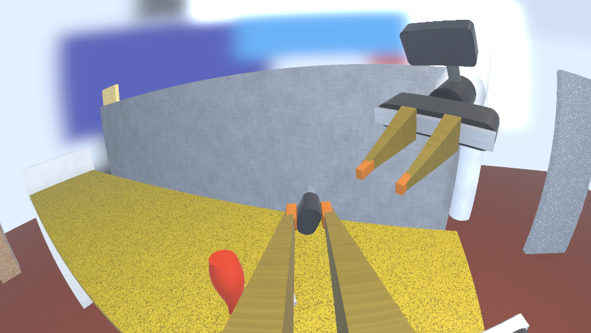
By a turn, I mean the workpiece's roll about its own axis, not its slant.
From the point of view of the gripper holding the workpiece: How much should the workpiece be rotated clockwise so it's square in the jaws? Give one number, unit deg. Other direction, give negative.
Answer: -26
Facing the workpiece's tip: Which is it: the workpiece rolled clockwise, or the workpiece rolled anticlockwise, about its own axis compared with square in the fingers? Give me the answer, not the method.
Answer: Anticlockwise
